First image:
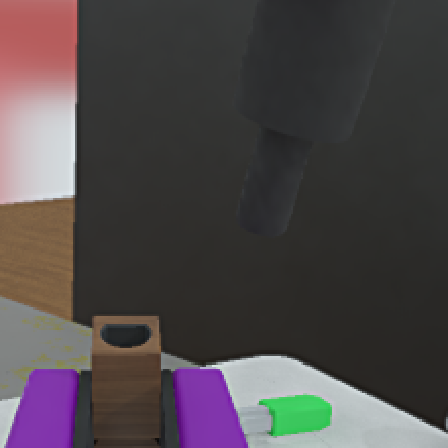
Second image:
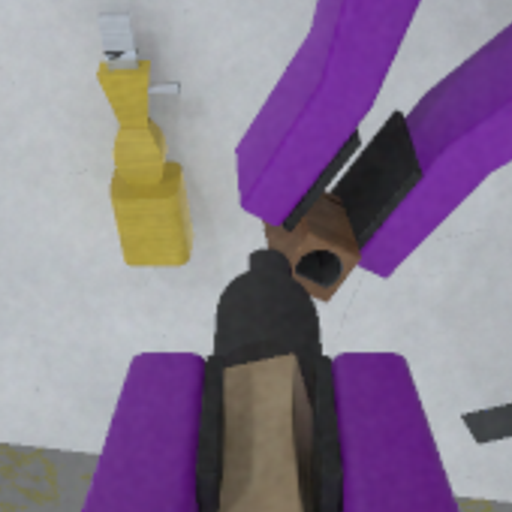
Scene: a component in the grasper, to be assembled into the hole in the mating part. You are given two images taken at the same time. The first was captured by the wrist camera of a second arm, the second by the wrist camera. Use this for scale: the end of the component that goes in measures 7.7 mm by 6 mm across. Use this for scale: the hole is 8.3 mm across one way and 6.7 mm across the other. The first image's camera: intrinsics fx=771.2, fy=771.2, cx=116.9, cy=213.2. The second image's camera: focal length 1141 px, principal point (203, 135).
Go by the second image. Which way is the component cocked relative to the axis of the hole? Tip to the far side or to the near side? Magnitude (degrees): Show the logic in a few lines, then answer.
If it were straight, the component would be seen about 35° from end-on
It's seen about 26° from end-on
Its tail end leans 35 - 26 = 9° to the near side, so its tip points to the far side
=> Far side, 9 deg
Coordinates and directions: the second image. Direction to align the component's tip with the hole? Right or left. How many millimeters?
Right, 8.5 mm
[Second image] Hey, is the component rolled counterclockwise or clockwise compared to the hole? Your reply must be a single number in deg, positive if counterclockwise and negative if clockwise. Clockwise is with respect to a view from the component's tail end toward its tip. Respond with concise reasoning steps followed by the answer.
Across its tip, its midline runs from (248, 273) to (285, 264)
Matched to the hole, that would run from (257, 283) to (277, 254)
So it's rolled about 44° clockwise
=> -44
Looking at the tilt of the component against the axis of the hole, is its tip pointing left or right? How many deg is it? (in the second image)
Right, 5 deg
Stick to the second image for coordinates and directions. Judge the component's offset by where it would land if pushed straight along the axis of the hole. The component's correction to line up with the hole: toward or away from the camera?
Away
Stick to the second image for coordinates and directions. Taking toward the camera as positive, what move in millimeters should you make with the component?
-20.1 mm
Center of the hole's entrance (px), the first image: (125, 332)
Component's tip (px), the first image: (260, 224)
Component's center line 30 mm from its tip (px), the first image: (317, 25)
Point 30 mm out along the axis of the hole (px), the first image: (124, 171)
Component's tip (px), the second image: (267, 268)
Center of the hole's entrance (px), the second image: (318, 269)
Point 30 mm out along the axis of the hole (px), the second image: (349, 373)
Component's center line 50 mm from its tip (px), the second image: (269, 461)
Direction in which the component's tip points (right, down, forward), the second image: [0.05, -0.34, 0.94]
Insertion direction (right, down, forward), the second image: [-0.08, -0.45, 0.89]
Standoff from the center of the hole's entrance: 24.7 mm
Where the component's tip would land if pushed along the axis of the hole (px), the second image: (249, 190)
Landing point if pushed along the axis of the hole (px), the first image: (250, 360)
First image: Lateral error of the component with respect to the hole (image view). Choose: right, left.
Right
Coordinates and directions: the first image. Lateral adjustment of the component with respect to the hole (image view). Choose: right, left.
Left
